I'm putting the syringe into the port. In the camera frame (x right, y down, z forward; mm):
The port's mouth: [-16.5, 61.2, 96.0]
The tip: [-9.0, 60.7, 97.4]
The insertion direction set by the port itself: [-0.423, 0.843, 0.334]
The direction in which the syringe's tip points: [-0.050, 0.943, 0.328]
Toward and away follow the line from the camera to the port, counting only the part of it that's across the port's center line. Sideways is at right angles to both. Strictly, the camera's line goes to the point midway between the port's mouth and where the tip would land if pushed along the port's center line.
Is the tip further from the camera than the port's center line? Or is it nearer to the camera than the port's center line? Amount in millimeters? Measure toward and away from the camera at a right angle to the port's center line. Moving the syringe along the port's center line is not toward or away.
3.9 mm further
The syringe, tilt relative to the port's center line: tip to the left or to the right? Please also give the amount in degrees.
21.4° right
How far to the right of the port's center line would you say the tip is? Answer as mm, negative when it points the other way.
5.8
